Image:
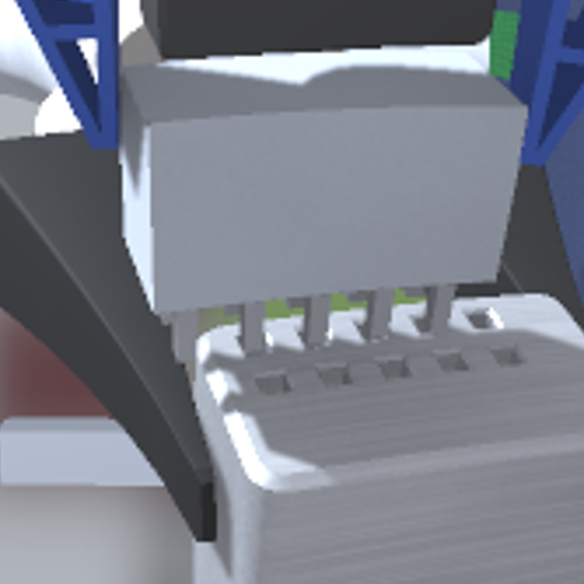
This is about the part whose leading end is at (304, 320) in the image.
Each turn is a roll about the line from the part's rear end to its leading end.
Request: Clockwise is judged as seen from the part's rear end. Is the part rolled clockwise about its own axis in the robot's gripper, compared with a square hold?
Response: no
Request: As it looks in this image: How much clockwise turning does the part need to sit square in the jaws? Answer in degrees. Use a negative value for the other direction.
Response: 13
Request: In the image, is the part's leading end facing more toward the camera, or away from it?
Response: away
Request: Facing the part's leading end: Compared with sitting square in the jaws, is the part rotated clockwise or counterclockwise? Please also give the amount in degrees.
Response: clockwise, 13°
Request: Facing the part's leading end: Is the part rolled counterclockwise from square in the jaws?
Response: no
